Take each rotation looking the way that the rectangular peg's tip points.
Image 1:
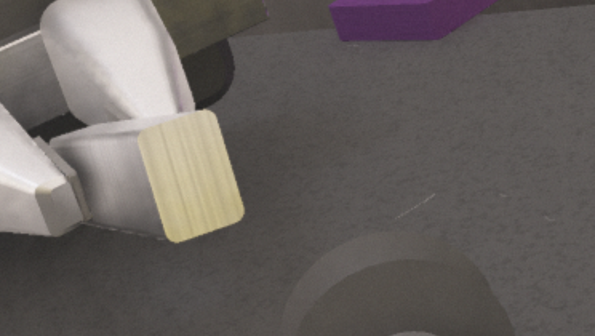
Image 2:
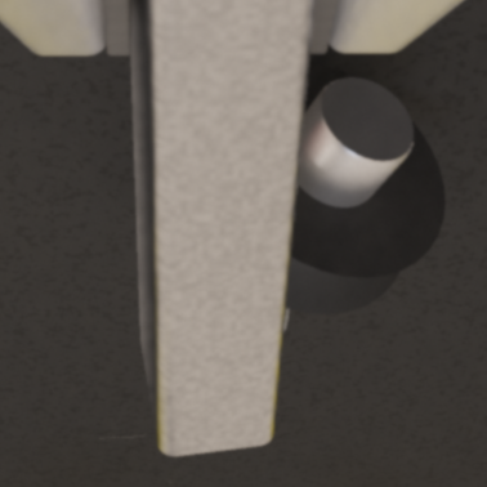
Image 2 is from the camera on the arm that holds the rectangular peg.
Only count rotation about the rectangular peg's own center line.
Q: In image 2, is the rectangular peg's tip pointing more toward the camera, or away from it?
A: away
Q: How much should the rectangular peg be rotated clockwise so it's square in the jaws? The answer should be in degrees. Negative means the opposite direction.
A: 7.6
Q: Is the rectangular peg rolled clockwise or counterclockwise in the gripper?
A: counterclockwise
